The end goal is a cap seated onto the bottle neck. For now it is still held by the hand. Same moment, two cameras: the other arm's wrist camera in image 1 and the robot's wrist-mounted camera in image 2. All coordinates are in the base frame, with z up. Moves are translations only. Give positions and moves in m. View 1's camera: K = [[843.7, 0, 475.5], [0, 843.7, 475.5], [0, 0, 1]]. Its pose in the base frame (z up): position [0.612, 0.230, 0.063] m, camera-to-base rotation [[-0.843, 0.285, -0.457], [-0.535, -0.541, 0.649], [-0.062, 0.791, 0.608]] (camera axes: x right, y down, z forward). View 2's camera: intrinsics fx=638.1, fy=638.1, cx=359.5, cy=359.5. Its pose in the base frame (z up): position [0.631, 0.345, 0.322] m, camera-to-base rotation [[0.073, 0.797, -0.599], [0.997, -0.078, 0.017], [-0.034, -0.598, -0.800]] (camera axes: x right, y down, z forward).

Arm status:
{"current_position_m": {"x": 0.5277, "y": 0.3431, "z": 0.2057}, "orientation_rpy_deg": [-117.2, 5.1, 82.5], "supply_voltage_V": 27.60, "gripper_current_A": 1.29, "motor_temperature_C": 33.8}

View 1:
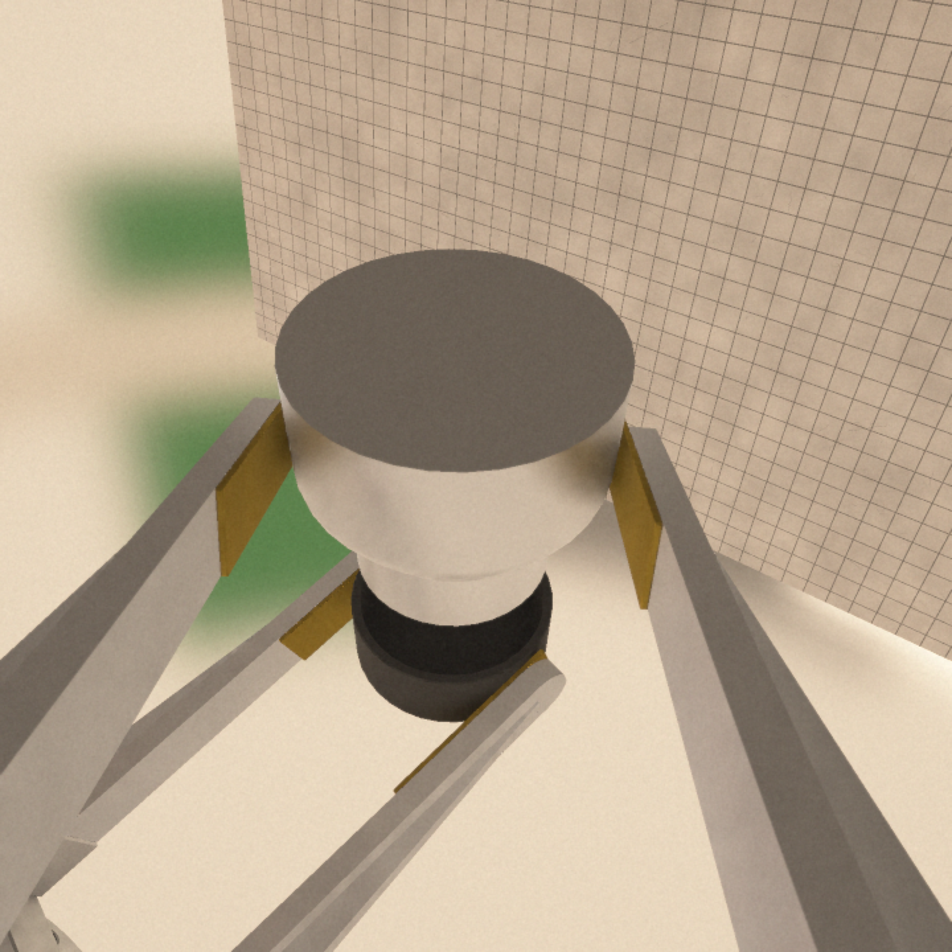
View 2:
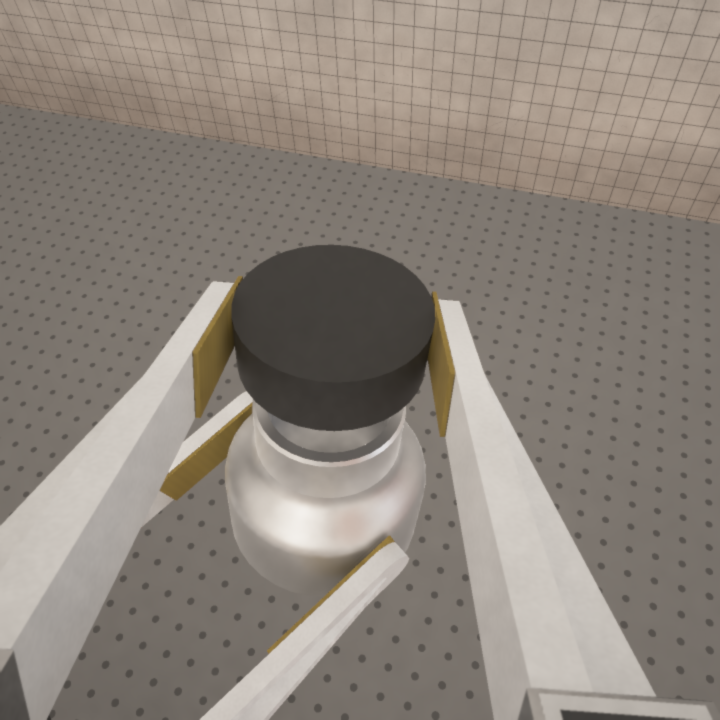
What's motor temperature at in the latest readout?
33.8 C
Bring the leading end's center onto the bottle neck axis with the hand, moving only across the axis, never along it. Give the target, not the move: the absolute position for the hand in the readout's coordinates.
{"x": 0.5277, "y": 0.3431, "z": 0.2057}
